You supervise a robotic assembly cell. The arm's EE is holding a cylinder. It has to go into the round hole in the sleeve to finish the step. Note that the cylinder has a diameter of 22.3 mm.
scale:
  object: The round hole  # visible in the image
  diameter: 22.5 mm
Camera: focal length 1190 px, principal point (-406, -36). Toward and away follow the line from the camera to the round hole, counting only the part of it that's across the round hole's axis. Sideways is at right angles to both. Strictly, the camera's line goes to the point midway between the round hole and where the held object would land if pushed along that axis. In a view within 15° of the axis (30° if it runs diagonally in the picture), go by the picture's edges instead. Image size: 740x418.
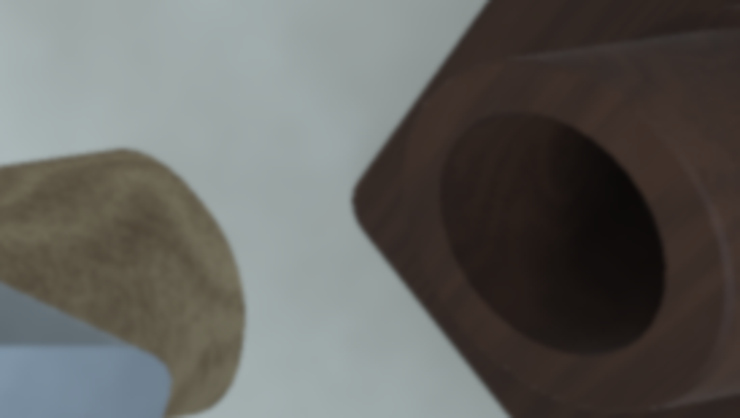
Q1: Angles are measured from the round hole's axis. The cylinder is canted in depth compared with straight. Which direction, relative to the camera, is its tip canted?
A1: Away from the camera

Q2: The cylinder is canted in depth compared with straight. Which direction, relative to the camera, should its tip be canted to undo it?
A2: Toward the camera

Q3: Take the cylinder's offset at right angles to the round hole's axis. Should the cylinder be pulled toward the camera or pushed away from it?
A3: pushed

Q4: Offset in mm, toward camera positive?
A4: 3.9 mm

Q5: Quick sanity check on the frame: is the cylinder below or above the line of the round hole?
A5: Above

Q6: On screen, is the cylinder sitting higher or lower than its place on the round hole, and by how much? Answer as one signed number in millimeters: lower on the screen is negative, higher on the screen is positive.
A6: +1.5 mm
